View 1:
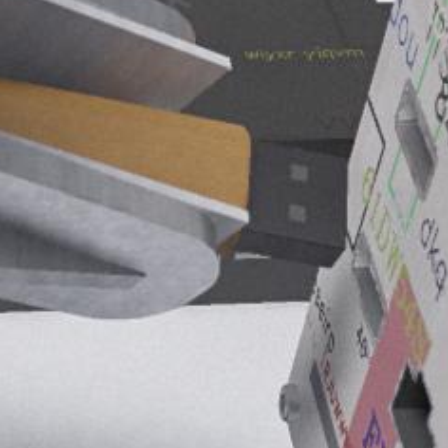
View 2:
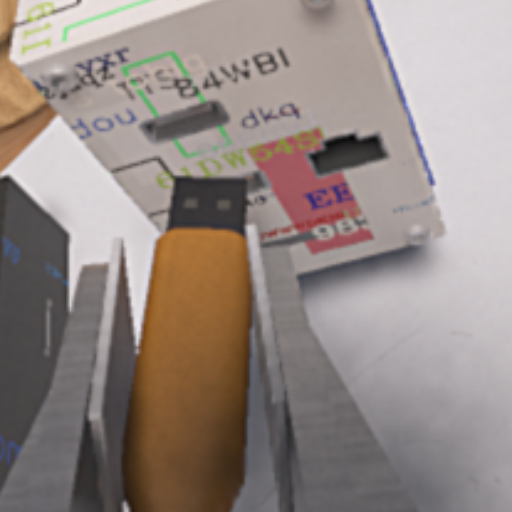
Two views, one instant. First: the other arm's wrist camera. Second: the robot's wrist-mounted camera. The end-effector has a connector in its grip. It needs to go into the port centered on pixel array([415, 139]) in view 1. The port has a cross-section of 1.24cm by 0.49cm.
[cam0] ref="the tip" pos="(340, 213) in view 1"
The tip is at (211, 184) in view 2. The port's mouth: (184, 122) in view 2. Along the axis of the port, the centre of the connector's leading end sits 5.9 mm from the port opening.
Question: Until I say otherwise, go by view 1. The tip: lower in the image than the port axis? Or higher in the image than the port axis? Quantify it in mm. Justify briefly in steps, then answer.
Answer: Tip at (340, 213), port at (415, 139)
Gap along the axis ≈ 5.9 mm
Pushed straight in, it lands at (393, 214)
Its miss has a component of 74.9 px toward the bottom of the picture
Scale that way ≈ 9.36 px/mm
Offset = 74.9 / 9.36 = 8.0 mm
So: Lower, 8.0 mm
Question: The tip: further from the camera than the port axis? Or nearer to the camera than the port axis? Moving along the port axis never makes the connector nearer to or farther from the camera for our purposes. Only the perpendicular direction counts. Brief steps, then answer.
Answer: View 1: tip at (340, 213), port at (415, 139)
View 2: tip at (211, 184), port at (184, 122)
Let g be the gap along the axis, d the offset away from view 1's camera, and s the offset downward in view 1
s ≈ 8.0 mm
In view 1 it looks 7.5 mm out along the axis: 0.95 g + 0.32 d - 0.01 s = 7.5
In view 2 it looks 3.7 mm across the axis (right is positive): -0.52 d + 0.86 s = 3.7
Solving: g = 5.9 mm, d = 6.1 mm
So: Further
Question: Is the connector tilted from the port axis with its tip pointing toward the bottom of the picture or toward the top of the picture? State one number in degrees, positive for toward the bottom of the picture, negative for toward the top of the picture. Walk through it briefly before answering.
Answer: Tip at (340, 213)
20 mm back along its center line: (165, 179)
If it were straight, that would be at (161, 213)
The difference has a component of 34.1 px toward the top of the picture
At about 9.24 px/mm, that's 34.1 / 9.24 = 3.7 mm
Its back end leans asin(3.7 / 20) = 11° that way, so its tip points toward the bottom of the picture
So: +11
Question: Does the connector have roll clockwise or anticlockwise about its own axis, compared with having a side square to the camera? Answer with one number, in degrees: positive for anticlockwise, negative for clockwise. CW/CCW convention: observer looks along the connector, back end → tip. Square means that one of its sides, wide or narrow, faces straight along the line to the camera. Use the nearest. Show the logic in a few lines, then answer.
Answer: Across its tip, its midline runs from (339, 260) to (342, 168)
Square to the camera, that would run from (327, 267) to (353, 159)
So it's rolled about 35° anticlockwise
So: +35
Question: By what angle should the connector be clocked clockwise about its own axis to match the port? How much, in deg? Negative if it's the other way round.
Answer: -18
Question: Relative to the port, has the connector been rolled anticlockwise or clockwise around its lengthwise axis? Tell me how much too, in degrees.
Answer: Clockwise, 18°
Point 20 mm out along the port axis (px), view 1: (229, 138)
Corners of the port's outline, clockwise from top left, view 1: (408, 85), (435, 157), (423, 194), (397, 122)
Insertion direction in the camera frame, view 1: [1.00, 0.00, 0.05]
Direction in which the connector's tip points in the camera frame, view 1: [0.98, 0.18, 0.09]
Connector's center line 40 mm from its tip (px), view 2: (184, 441)
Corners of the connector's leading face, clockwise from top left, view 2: (174, 174), (247, 176), (247, 194), (176, 192)
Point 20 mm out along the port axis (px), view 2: (191, 233)
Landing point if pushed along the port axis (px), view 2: (208, 155)
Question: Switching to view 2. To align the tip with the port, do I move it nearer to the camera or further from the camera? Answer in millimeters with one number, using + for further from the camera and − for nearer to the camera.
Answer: -9.4
